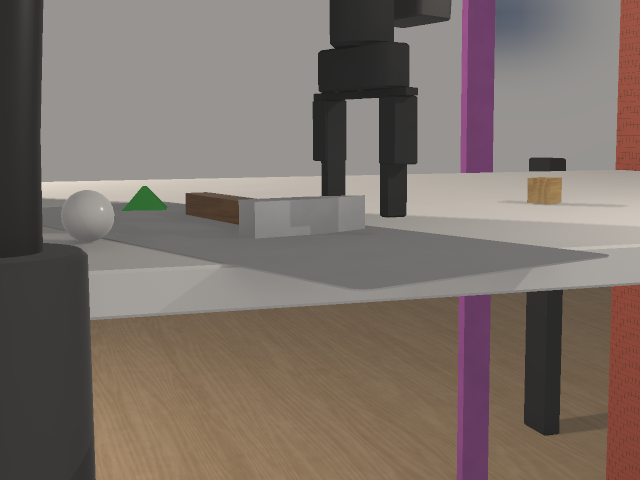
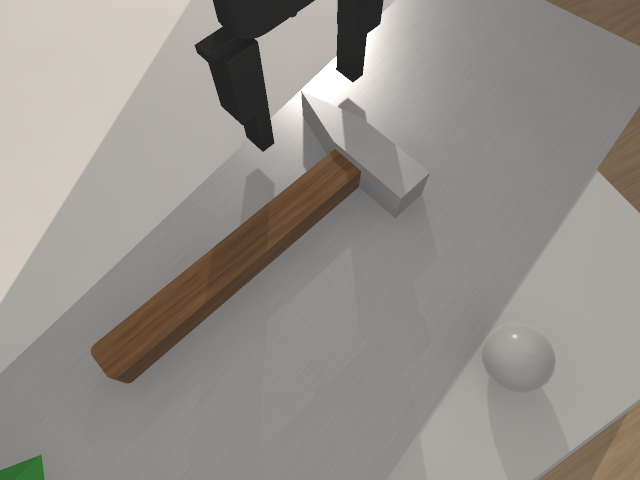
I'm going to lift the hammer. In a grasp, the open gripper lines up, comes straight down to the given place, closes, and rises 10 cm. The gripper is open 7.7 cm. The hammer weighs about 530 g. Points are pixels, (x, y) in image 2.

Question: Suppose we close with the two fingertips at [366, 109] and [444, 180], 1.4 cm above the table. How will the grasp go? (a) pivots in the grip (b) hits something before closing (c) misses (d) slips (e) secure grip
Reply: c
